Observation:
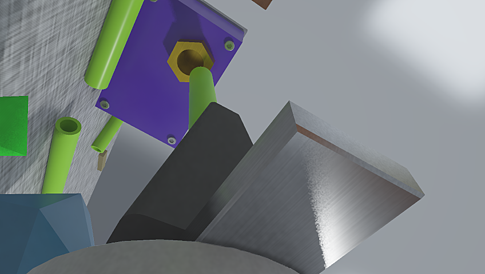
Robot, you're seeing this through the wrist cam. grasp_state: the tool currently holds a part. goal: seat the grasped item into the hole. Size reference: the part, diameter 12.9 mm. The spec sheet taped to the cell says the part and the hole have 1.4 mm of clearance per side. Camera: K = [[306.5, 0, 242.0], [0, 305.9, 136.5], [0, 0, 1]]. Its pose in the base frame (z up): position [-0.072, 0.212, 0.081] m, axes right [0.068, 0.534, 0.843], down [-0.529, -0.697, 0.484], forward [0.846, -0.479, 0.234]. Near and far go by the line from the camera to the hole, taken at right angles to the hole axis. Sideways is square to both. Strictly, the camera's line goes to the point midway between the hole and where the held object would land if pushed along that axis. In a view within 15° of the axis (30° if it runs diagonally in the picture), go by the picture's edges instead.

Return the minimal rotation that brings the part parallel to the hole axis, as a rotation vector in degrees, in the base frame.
[0, -9, 5]
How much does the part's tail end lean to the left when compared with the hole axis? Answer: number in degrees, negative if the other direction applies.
-9.1
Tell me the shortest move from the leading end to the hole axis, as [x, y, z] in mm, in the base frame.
[0.0, 0.8, -9.3]
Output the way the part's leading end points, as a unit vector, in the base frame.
[0.98, -0.14, -0.16]
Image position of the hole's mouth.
(190, 62)
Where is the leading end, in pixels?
(201, 77)
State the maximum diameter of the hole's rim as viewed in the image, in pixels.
28
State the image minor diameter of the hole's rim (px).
25
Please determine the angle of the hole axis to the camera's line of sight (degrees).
19.5
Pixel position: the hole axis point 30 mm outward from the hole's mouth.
(179, 79)
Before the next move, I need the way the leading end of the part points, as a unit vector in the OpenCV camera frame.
[-0.14, -0.50, 0.86]
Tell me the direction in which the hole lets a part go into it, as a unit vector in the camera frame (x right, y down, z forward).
[0.04, -0.49, 0.87]
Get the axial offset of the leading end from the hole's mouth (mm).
10
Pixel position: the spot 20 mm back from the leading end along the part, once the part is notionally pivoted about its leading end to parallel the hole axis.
(194, 90)
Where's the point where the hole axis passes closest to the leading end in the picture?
(187, 67)
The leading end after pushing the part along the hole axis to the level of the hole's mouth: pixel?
(203, 72)
